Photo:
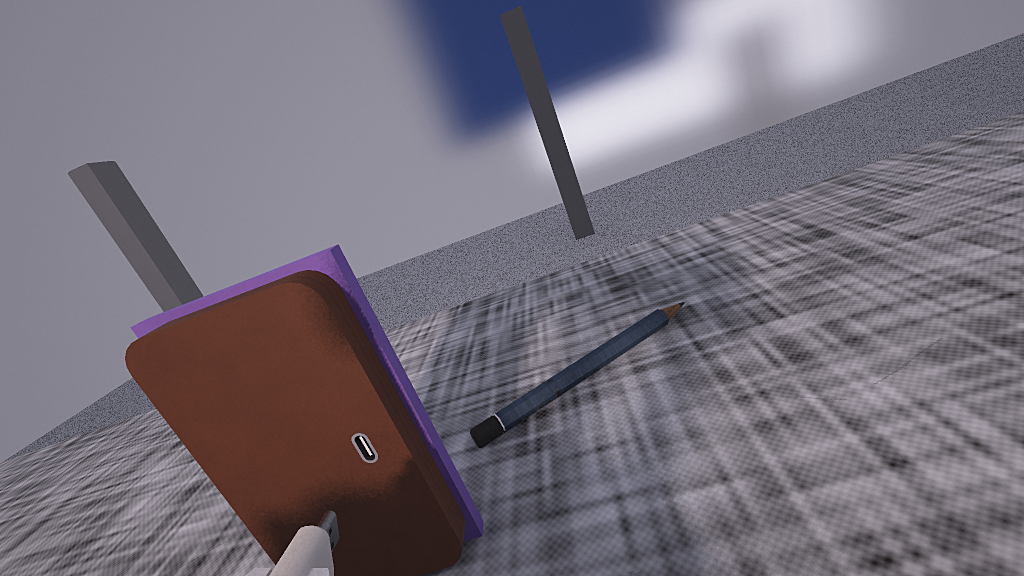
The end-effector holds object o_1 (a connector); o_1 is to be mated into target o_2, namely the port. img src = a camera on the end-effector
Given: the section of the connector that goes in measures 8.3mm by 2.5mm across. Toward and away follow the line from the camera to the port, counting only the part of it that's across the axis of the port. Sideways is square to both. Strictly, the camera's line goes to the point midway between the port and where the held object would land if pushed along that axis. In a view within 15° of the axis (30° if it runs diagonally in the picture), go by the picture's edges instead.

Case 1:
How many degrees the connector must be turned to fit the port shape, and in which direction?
21° counterclockwise

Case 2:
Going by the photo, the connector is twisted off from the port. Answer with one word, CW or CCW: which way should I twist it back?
CCW

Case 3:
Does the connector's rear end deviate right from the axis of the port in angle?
No

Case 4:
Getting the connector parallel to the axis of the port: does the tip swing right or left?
Left

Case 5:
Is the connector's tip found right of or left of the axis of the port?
Right

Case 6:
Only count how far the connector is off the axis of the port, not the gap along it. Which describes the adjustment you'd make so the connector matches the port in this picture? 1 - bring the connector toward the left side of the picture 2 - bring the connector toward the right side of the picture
1

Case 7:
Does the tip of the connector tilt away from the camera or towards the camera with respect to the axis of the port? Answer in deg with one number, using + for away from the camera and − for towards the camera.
1

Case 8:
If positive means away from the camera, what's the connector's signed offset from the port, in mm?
-4.6 mm
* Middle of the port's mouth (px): [364, 448]
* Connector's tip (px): [332, 525]
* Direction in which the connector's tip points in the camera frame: [0.06, -0.29, 0.95]

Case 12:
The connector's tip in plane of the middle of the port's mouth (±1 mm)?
No
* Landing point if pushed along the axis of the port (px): [372, 436]
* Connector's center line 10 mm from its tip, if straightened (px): [313, 567]
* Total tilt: 4°
